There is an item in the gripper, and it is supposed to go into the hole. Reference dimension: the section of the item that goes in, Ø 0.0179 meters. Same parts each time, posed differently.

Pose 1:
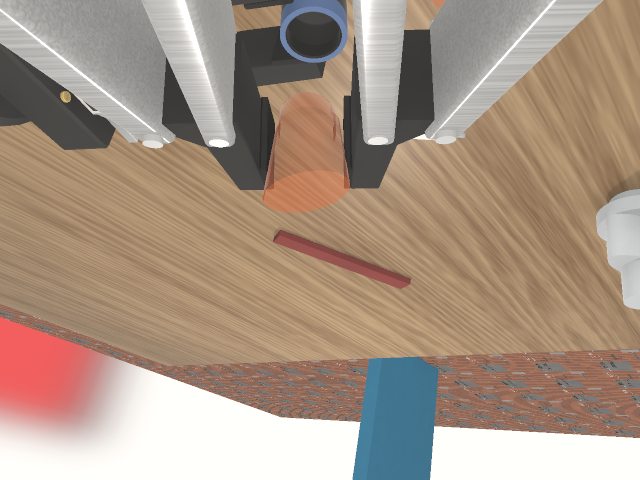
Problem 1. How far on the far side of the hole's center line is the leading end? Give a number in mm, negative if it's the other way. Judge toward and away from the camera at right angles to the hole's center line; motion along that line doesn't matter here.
2.9
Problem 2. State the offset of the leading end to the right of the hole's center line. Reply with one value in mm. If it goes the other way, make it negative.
-1.5
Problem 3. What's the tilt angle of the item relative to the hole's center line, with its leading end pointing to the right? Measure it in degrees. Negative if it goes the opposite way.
-0.2
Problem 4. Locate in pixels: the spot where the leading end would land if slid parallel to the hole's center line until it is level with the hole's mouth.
[309, 43]

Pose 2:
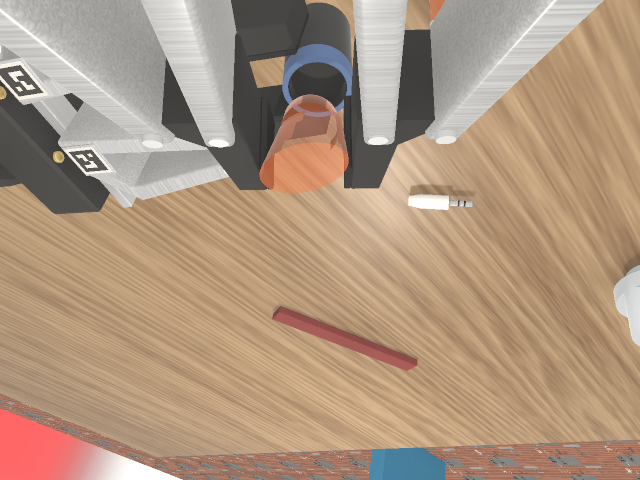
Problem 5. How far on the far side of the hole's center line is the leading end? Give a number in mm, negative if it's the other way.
4.9
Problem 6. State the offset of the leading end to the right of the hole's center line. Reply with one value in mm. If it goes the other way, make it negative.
-1.8
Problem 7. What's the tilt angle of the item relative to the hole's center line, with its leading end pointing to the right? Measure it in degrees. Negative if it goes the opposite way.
2.2
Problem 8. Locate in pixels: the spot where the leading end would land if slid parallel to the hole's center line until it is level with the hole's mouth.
[311, 100]

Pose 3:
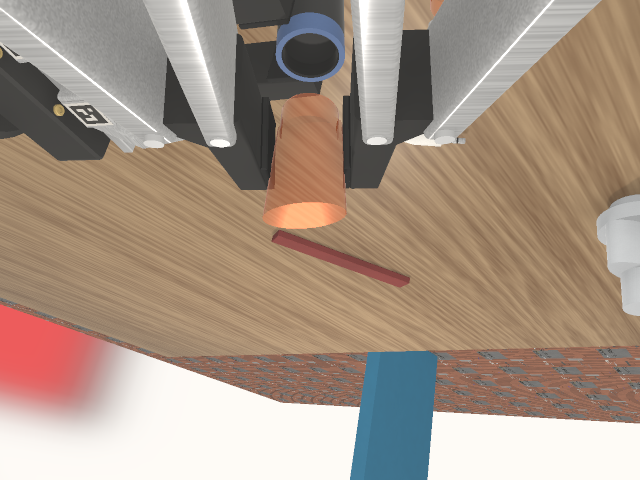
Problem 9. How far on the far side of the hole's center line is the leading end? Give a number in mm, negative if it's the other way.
-1.8
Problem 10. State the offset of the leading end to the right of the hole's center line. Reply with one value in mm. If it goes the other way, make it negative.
0.4
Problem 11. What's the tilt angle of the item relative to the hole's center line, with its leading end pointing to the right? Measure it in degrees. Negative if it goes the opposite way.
1.9
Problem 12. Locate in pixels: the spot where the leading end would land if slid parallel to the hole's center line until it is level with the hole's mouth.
[311, 52]
